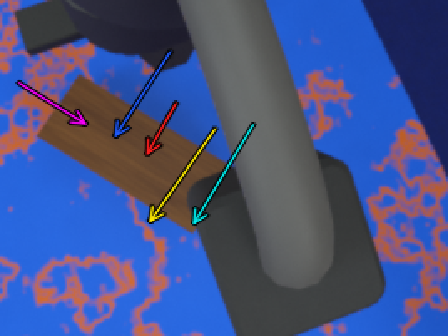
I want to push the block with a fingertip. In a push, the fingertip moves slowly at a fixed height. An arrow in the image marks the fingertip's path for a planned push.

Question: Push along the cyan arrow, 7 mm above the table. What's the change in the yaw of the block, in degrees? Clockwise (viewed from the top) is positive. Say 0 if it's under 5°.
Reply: 36
